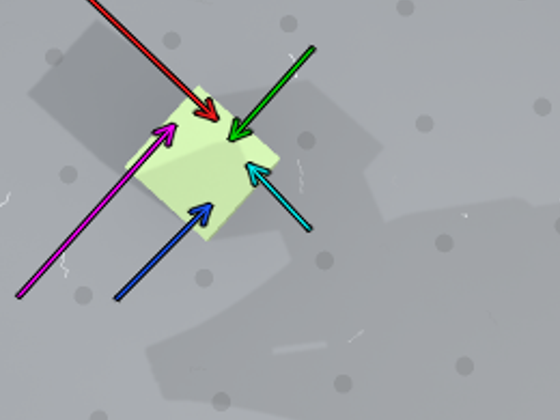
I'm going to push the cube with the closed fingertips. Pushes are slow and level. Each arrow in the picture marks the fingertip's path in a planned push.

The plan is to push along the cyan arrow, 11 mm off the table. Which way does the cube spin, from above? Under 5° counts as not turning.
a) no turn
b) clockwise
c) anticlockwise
c
